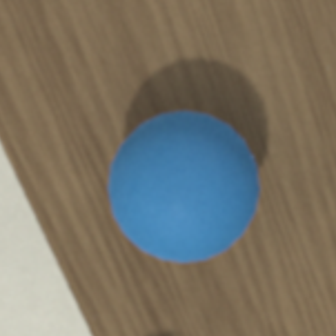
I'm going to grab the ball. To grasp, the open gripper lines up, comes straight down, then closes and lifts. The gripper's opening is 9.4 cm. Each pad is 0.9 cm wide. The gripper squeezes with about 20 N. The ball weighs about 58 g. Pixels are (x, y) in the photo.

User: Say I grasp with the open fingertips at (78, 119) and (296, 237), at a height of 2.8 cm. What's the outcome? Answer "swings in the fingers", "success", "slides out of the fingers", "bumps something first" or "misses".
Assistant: success
